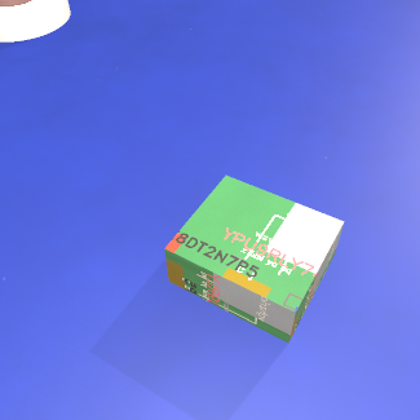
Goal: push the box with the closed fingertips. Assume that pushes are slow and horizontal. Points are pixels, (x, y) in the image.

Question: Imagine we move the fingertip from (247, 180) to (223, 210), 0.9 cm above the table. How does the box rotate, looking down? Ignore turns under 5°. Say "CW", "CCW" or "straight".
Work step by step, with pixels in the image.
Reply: In the image, it goes mostly down.
The center of mass is at (254, 252). Projected to the push's height, it's at (254, 257).
The push's line passes left of the center of mass.
Pushing down, left of the center of mass, turns it counterclockwise.
Answer: CCW
